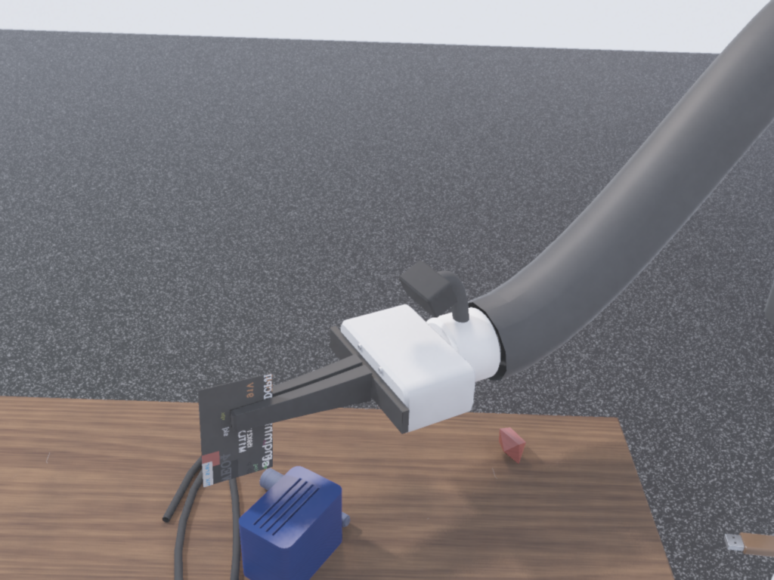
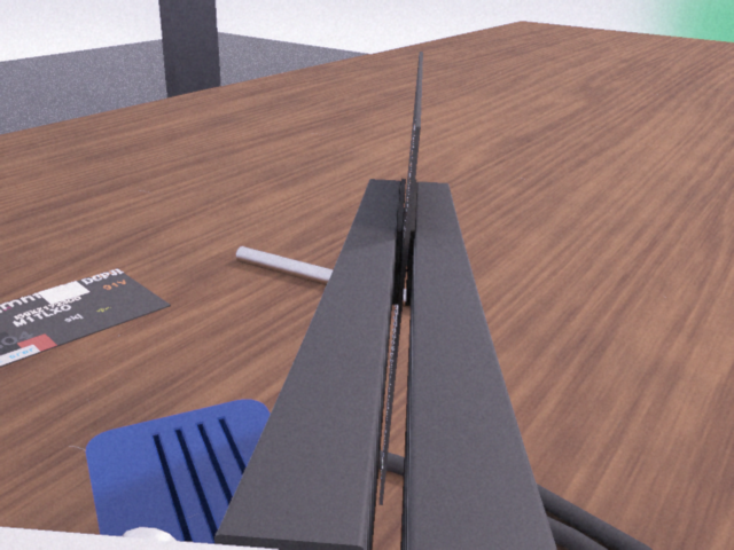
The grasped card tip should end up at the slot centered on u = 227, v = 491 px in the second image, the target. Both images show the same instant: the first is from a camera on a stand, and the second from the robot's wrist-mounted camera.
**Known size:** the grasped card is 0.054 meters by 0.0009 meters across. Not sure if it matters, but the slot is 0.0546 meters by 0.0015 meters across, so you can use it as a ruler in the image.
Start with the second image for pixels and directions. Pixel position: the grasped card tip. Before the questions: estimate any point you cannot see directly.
[386, 423]
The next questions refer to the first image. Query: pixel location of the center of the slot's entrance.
[284, 503]
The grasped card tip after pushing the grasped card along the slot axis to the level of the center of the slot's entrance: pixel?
[239, 482]
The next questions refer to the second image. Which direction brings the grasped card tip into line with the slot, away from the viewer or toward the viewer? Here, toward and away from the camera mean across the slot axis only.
toward
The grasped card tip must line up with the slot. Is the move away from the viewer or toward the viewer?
toward
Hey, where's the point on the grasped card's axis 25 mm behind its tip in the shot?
[394, 341]
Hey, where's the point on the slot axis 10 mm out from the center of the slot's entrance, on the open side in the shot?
[224, 457]
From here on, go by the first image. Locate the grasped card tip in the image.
[238, 476]
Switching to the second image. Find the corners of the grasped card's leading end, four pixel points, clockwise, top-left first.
[389, 362], [393, 362], [383, 501], [379, 500]
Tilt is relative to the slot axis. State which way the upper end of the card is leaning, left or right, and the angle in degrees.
Right, 2 degrees
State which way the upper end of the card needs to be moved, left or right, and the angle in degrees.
Left, 2 degrees
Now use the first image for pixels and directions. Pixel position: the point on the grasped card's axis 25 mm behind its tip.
[237, 450]
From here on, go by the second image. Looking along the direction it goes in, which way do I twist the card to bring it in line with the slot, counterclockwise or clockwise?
Twist it 29° counterclockwise.
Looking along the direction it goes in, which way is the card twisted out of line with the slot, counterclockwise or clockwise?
It's twisted 29° clockwise out of line.
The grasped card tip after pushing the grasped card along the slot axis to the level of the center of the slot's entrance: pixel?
[385, 441]
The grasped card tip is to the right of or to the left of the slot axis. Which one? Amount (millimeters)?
right, 38 mm
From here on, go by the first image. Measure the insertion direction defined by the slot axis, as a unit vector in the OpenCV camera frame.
[-0.03, 0.86, 0.52]
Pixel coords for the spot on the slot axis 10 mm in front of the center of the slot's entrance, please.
[283, 494]
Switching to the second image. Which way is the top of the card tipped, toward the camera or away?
toward
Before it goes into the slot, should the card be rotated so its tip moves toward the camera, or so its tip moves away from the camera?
It should be rotated so its tip moves toward the camera.
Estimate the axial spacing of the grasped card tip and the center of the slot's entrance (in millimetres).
6 mm
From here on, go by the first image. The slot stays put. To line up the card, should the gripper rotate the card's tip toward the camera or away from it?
Rotate the tip 3° away from the camera.
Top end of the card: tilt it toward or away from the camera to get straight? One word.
toward
